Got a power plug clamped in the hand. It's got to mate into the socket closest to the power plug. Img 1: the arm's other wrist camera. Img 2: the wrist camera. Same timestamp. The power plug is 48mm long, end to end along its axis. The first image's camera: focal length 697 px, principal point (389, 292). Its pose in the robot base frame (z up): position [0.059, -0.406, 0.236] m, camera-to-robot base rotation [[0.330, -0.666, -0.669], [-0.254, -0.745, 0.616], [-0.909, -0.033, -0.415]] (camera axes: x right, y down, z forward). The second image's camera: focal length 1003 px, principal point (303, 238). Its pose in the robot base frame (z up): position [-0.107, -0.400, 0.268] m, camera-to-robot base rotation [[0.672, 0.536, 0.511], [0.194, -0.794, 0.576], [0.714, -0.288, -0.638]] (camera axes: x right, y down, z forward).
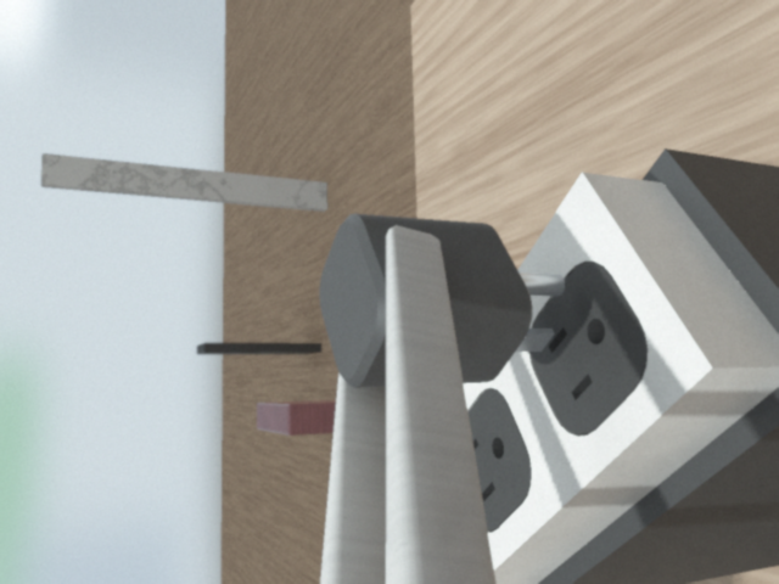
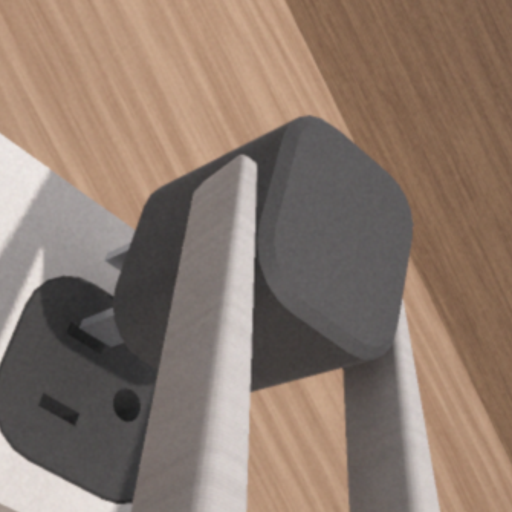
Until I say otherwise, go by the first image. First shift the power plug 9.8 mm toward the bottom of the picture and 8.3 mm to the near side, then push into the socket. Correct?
Yes. It's already straight, so go ahead.
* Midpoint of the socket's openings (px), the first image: (581, 348)
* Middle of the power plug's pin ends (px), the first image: (546, 303)
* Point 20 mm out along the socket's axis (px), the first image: (502, 348)
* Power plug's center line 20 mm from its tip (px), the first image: (469, 302)
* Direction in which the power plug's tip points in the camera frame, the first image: [0.91, 0.02, 0.42]
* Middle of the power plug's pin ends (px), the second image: (132, 315)
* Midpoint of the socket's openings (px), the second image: (98, 388)
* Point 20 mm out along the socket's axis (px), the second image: (178, 361)
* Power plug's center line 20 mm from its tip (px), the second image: (211, 284)
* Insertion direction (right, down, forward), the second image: [-0.71, 0.29, 0.64]
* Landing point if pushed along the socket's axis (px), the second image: (122, 319)
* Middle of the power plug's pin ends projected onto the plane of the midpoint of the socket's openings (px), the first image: (556, 303)
